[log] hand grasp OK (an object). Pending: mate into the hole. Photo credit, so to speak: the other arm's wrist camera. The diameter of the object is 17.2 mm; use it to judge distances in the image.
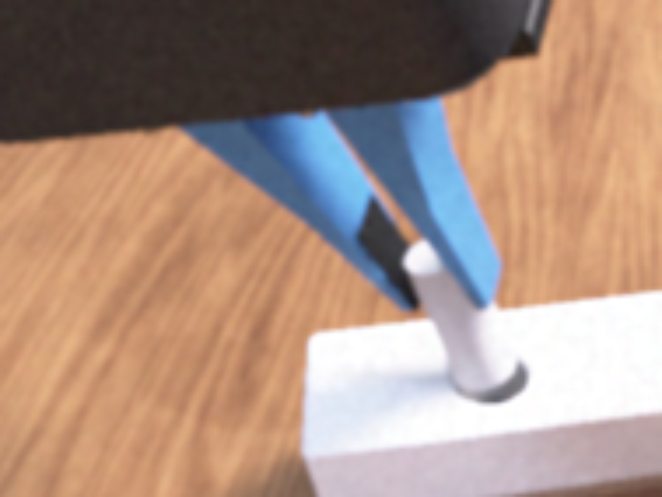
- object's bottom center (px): (485, 369)
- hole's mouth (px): (491, 376)
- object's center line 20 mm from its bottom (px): (462, 313)
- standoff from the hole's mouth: 2.0 mm
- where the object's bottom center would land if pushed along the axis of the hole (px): (485, 374)
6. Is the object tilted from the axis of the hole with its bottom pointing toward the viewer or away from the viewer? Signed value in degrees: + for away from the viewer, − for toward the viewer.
-5
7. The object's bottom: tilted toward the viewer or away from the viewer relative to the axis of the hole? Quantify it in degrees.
toward, 5°
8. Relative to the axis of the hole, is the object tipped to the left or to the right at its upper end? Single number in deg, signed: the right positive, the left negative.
-11
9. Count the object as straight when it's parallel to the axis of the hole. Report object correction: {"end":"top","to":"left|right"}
{"end":"top","to":"right"}
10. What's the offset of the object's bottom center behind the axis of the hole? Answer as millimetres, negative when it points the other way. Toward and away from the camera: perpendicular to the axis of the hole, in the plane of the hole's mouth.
1.1
